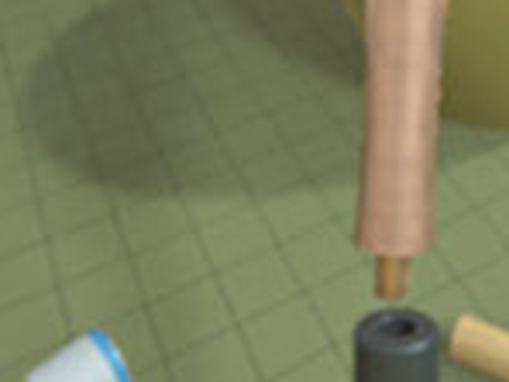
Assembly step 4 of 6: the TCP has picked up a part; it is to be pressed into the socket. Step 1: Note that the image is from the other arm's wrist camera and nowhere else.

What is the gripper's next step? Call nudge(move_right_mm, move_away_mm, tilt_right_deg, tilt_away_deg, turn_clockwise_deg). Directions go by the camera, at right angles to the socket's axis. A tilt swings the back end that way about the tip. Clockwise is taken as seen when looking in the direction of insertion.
nudge(0.6, -1.5, -3, -1, 0)
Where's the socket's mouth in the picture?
(396, 326)
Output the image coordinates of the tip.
(390, 292)
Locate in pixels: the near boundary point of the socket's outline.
(396, 336)
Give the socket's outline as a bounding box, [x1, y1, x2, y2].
[376, 316, 415, 336]
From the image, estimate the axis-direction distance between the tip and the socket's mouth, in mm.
3.0 mm
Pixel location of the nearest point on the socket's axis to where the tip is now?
(396, 299)
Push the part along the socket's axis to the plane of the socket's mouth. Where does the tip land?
(391, 319)
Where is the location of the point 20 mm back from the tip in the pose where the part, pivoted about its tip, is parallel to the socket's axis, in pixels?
(390, 115)
